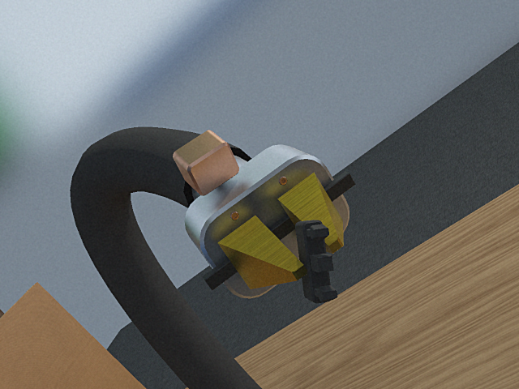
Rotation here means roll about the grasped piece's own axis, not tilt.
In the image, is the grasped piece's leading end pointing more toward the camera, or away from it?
toward

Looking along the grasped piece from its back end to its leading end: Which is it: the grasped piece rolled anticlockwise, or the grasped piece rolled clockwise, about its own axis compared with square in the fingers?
anticlockwise

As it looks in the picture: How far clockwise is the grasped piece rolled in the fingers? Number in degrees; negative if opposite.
+28.6

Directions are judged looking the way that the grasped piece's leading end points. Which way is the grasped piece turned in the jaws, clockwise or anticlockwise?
anticlockwise
